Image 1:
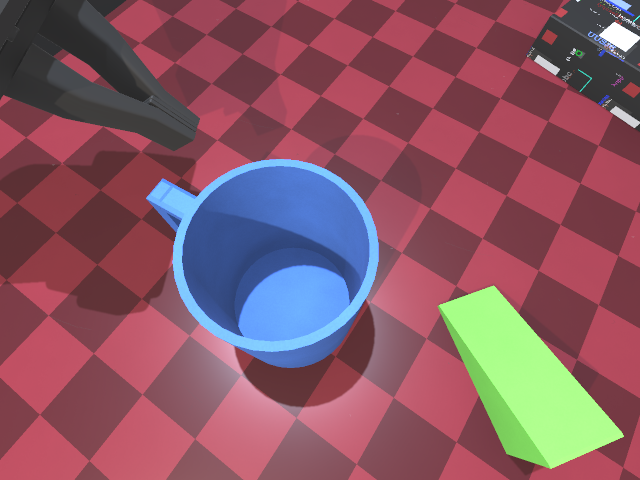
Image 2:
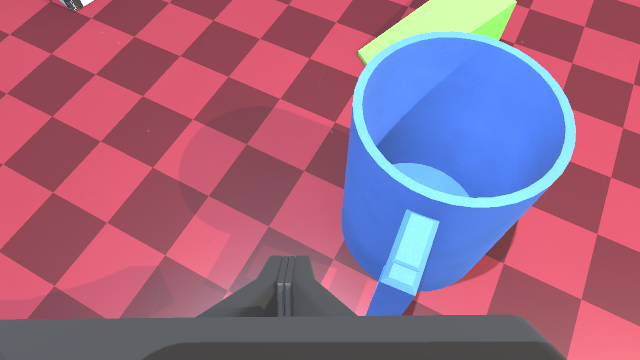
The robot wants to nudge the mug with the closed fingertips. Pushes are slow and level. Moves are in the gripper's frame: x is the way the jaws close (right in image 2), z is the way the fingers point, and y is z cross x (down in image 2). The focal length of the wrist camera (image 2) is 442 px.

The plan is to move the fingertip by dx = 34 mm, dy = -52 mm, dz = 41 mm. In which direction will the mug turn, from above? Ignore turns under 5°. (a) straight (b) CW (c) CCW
b

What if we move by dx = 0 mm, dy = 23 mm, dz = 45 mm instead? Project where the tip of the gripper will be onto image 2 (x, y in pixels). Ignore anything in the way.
(297, 292)

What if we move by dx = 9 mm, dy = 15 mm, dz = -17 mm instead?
(315, 349)
